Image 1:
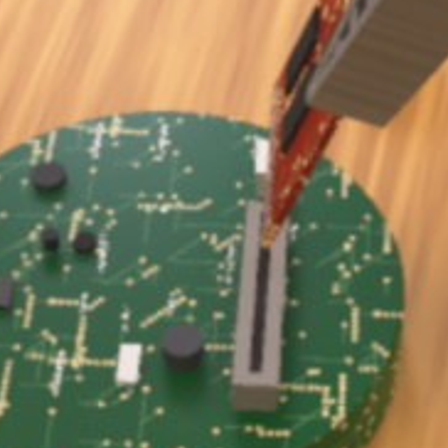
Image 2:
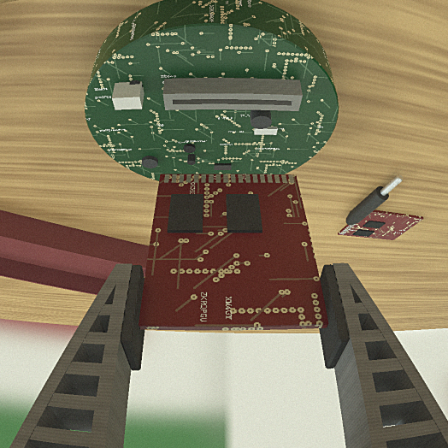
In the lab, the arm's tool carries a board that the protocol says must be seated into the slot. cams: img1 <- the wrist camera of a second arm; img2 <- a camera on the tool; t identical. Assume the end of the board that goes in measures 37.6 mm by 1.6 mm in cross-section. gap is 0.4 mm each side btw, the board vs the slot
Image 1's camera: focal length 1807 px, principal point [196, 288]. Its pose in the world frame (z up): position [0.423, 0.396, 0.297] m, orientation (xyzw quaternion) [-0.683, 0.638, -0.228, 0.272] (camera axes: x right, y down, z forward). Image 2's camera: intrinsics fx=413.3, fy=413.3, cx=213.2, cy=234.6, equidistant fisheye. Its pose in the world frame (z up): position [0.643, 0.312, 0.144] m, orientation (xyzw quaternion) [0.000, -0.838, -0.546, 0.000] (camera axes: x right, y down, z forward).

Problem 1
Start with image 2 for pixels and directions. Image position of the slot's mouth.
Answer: [232, 101]

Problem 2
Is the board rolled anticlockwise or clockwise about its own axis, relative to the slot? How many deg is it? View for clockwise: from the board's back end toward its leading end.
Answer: 0°

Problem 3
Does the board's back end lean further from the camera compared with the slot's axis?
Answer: no

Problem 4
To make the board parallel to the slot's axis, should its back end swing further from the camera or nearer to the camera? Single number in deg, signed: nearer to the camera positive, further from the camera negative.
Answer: -21

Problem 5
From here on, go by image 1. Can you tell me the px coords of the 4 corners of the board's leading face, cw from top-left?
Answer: [272, 88], [281, 91], [269, 249], [260, 246]

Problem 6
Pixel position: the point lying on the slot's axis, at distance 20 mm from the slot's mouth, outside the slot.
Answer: [260, 211]

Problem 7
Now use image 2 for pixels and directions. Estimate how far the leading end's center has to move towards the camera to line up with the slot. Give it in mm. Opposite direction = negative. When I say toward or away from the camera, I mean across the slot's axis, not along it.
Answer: -1.8

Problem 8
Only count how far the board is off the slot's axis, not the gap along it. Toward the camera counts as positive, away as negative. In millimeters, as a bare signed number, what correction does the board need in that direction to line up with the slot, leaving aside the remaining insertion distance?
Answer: -1.8

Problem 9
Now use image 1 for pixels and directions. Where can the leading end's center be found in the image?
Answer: [271, 165]

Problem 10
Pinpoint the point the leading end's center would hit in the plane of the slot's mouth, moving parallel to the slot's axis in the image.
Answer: [271, 281]

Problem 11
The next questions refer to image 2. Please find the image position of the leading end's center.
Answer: [228, 175]

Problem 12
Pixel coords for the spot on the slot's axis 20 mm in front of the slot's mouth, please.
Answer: [234, 152]

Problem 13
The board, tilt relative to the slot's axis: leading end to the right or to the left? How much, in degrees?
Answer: left, 1°

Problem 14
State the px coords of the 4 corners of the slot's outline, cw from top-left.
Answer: [172, 99], [292, 100], [291, 105], [172, 104]

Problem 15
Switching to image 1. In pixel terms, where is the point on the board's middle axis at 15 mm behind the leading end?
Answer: [303, 104]

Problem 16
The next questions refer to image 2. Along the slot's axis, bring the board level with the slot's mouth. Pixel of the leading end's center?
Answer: [226, 98]

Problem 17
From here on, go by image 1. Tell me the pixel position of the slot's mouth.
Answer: [261, 289]

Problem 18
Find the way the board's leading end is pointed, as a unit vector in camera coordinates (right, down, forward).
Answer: [-0.32, 0.61, 0.73]

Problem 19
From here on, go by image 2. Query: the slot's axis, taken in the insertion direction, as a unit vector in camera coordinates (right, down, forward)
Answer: [0.00, -0.92, 0.40]

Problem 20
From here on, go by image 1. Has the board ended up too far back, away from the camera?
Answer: Yes

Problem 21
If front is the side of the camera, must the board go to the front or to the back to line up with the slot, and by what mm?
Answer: To the front, 1.9 mm.
